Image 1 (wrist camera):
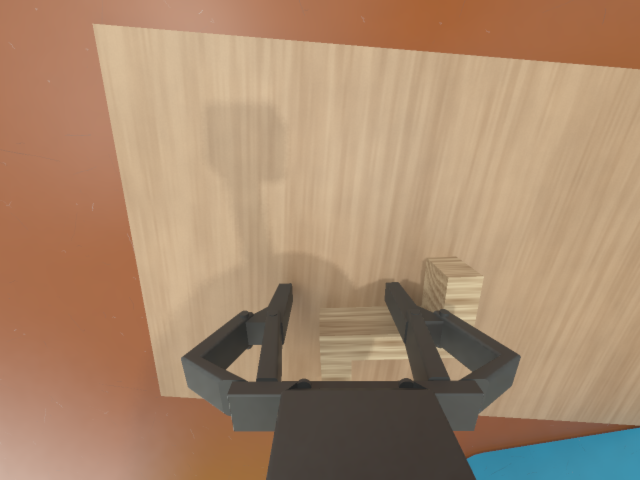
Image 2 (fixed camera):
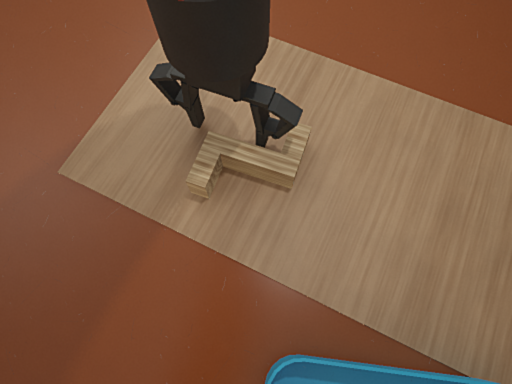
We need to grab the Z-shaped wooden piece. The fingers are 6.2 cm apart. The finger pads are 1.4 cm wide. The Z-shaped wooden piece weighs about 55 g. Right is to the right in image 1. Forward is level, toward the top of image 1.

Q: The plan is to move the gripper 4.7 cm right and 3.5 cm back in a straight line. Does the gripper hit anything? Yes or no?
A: Yes
